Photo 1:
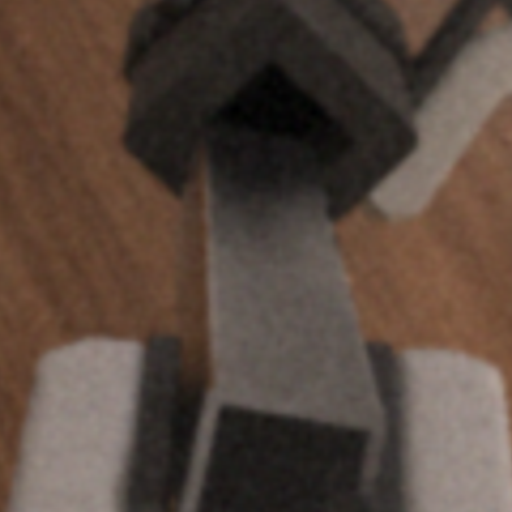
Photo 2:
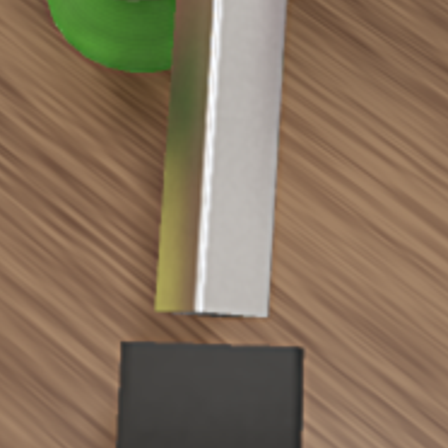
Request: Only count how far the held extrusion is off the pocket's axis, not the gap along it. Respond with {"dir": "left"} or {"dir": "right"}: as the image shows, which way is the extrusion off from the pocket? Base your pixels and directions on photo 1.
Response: {"dir": "left"}
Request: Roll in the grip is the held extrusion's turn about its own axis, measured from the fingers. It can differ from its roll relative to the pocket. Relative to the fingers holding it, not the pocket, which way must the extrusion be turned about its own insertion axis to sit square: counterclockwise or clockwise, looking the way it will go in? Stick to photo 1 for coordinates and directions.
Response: Counterclockwise
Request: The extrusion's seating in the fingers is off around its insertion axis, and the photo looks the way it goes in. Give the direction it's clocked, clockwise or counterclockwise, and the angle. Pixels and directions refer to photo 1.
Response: clockwise, 10°
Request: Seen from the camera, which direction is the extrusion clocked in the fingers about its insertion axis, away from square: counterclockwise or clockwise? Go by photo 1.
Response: clockwise
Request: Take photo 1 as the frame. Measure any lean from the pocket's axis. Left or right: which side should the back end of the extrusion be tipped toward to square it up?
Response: Left
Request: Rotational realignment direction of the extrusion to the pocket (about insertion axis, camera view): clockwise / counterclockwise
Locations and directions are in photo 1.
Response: clockwise
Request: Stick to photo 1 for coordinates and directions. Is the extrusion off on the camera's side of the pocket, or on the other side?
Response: the other side
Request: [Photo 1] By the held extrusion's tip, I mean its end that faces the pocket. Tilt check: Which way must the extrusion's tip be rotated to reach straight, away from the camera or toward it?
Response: The tip must be rotated 4° toward the camera.
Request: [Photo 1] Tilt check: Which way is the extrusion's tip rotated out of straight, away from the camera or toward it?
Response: The tip is rotated 4° away from the camera.
